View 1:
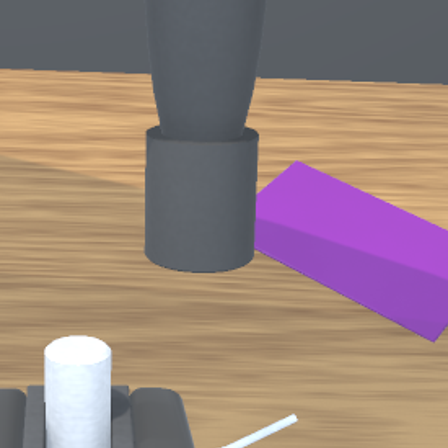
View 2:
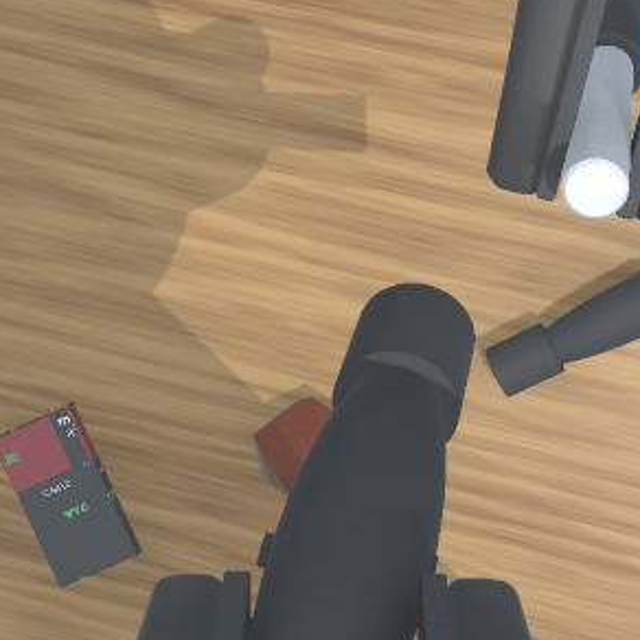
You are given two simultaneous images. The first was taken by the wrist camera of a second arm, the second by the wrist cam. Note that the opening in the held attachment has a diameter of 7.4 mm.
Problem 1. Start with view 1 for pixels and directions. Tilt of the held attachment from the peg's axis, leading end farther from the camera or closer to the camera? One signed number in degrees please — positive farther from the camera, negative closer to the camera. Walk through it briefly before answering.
If it were straight, the held attachment would be seen about 72° from end-on
It's seen about 71° from end-on
Its rear end leans 72 - 71 = 1° closer to the camera, so its leading end points farther from the camera
So: 1
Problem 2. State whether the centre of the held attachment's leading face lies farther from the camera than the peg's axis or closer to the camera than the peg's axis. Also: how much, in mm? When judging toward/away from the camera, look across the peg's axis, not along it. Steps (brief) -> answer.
View 1: leading end at (198, 255), peg at (77, 347)
View 2: leading end at (416, 334), peg at (594, 190)
Let g be the gap along the axis, d the offset away from view 1's camera, and s the offset to the right in view 1
s ≈ 13.6 mm
In view 1 it looks 11.1 mm out along the axis: 0.92 g + 0.39 d - 0.03 s = 11.1
In view 2 it looks 17.6 mm out along the axis: 0.42 g + 0.88 d - 0.21 s = 17.6
Solving: g = 3.3 mm, d = 21.7 mm
So: 21.7 mm farther
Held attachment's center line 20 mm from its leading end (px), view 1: (202, 94)
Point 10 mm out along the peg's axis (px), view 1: (77, 256)
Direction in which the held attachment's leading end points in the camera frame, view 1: [0.01, 0.96, 0.28]
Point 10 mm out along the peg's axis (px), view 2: (591, 231)
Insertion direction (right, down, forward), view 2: [0.21, -0.48, 0.85]
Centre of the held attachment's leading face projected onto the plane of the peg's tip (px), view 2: (420, 320)
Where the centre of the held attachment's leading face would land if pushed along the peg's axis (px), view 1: (198, 279)
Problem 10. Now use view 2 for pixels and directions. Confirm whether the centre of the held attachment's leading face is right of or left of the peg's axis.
Left
